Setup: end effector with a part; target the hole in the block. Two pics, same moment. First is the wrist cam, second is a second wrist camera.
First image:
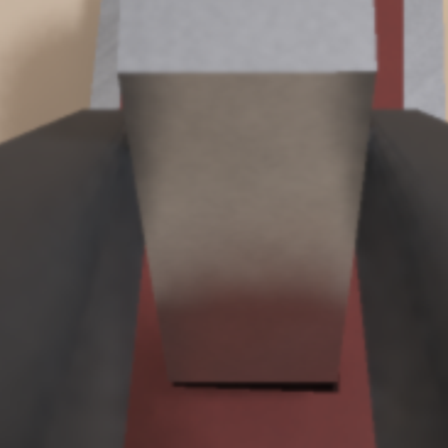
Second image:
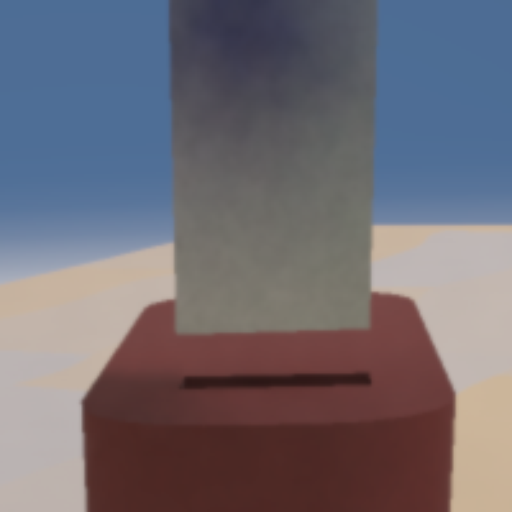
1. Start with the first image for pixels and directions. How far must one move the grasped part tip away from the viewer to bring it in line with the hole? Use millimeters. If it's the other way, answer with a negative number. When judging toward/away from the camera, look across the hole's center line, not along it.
+0.8

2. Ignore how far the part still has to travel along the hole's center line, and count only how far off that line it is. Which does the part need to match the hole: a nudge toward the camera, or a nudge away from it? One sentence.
It needs a nudge away from the camera.

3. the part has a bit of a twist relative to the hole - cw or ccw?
ccw

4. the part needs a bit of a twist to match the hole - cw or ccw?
cw
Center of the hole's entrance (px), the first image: (256, 361)
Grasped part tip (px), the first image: (252, 353)
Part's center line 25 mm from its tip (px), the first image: (250, 233)
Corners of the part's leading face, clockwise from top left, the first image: (170, 325), (335, 325), (337, 381), (168, 382)
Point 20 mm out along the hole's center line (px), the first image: (255, 273)
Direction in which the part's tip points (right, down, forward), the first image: [0.01, 0.47, 0.88]
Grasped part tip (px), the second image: (271, 326)
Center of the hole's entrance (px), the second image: (275, 380)
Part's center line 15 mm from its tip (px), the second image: (271, 118)
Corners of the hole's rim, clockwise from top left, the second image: (183, 376), (369, 372), (371, 385), (178, 389)
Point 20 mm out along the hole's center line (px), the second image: (275, 107)
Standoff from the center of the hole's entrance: 4.3 mm
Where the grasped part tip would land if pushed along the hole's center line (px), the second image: (271, 382)
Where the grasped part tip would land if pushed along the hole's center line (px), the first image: (253, 370)
